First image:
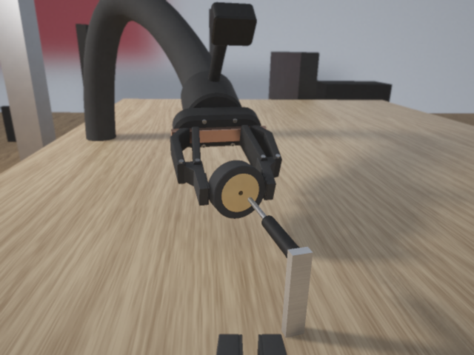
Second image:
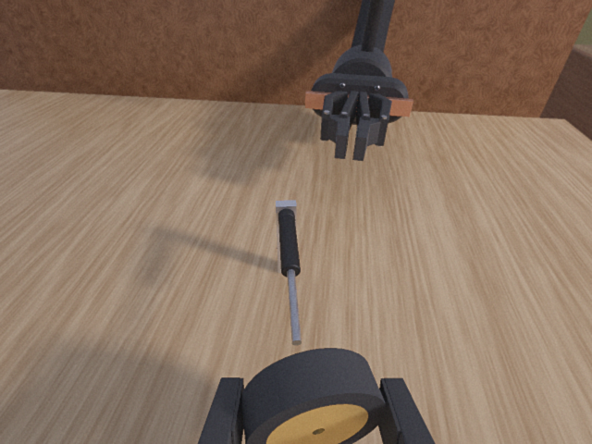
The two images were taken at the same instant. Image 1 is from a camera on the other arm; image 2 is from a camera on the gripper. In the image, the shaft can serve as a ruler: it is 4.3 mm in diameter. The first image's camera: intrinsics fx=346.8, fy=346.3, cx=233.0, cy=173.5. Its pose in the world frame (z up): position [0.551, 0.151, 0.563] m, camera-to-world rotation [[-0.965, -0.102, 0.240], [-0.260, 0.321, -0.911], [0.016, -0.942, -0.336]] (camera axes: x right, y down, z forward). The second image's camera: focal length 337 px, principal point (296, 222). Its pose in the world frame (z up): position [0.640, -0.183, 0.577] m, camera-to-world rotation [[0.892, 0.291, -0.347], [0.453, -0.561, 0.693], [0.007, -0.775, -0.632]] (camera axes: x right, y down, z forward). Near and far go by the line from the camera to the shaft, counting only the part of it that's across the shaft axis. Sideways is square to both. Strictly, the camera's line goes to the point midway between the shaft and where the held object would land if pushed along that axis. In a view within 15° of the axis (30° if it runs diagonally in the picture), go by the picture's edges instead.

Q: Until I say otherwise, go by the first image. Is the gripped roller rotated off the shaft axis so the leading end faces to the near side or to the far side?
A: far side
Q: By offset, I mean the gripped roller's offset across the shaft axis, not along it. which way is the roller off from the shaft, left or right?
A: left
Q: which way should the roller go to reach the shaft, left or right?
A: right
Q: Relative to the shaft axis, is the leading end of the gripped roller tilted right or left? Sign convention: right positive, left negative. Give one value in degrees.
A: +6
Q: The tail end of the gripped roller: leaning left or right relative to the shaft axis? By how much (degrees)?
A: 6 deg left
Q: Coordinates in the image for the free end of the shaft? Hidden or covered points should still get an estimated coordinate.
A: (249, 199)
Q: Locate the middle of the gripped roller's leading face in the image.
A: (240, 193)
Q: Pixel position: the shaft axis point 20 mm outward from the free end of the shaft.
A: (242, 190)
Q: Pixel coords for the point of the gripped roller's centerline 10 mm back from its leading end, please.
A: (235, 188)
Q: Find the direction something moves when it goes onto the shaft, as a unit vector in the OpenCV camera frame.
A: [0.28, 0.33, -0.90]
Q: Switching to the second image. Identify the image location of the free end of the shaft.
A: (296, 342)
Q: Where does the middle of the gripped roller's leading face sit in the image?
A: (306, 385)
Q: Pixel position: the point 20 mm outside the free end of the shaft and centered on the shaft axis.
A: (300, 390)
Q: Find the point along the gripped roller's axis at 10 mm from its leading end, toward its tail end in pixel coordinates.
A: (313, 411)
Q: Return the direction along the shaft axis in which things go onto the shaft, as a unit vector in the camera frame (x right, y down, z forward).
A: [-0.07, -0.63, 0.77]
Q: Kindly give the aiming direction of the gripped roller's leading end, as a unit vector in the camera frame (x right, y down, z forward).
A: [-0.22, -0.59, 0.77]
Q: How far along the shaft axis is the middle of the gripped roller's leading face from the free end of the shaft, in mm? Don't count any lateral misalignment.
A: 18 mm
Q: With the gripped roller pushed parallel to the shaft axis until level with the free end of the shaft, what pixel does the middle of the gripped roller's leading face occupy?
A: (302, 344)
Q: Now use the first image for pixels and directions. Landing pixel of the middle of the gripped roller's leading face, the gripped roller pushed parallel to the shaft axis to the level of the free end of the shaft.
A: (246, 201)
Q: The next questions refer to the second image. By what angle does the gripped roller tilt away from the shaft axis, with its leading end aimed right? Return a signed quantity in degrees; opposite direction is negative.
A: -9
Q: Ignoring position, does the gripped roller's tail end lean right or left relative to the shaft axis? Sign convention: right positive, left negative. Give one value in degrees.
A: +9
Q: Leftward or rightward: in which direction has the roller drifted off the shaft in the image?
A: Rightward
